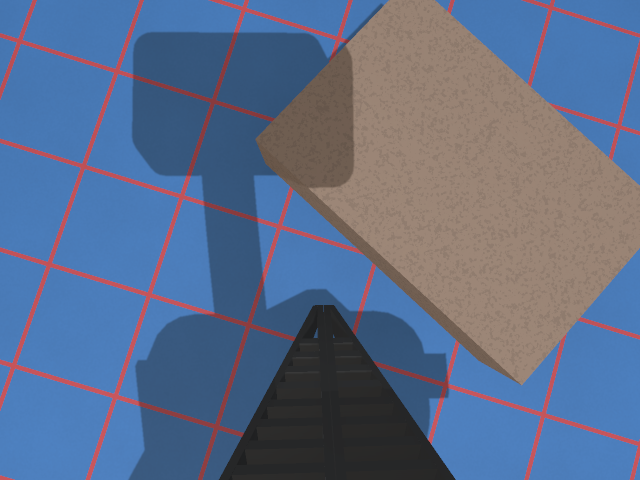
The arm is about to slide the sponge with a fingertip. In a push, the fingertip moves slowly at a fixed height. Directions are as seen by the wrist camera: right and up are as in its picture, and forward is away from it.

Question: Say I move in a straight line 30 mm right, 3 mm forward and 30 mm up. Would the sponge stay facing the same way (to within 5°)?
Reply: Yes.

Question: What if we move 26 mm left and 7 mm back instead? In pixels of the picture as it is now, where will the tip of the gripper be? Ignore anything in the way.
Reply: [228, 318]
